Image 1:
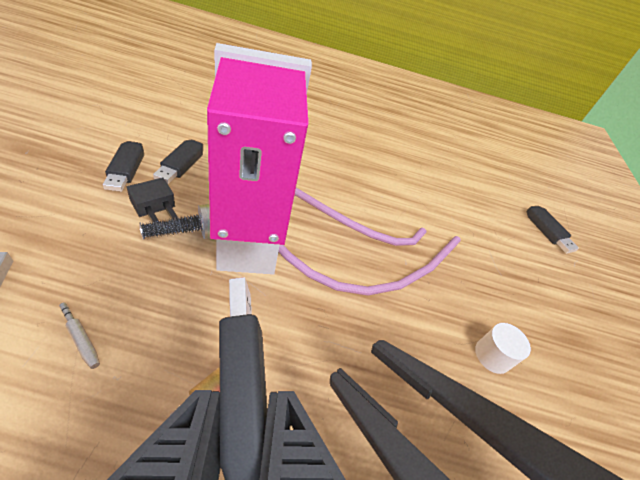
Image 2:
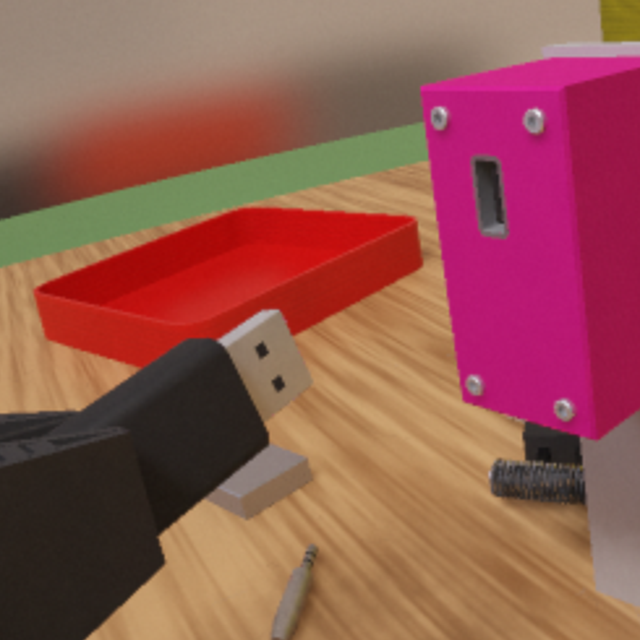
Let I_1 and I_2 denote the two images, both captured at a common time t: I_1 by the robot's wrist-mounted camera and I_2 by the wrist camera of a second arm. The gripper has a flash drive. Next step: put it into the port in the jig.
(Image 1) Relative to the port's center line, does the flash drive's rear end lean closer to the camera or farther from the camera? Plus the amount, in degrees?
Farther, 8°

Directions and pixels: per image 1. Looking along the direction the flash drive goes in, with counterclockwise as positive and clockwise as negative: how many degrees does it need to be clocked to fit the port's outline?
-11°

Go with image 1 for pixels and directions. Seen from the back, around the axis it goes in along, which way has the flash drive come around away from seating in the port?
Counterclockwise

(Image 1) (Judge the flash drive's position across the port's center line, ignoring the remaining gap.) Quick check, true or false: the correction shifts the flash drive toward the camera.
True
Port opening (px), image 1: [250, 164]
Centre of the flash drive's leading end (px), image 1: [240, 286]
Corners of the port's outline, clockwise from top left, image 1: [243, 148], [258, 150], [256, 179], [242, 177]
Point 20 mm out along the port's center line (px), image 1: [246, 203]
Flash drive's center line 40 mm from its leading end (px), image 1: [246, 437]
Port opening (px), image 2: [489, 196]
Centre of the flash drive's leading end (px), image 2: [288, 346]
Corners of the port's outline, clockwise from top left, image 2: [474, 159], [497, 161], [505, 234], [482, 231]
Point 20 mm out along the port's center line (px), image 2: [403, 228]
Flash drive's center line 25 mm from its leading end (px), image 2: [157, 444]
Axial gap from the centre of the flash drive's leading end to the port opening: 0.0452 m
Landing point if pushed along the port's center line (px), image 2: [498, 253]
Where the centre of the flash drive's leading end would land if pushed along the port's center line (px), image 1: [250, 186]
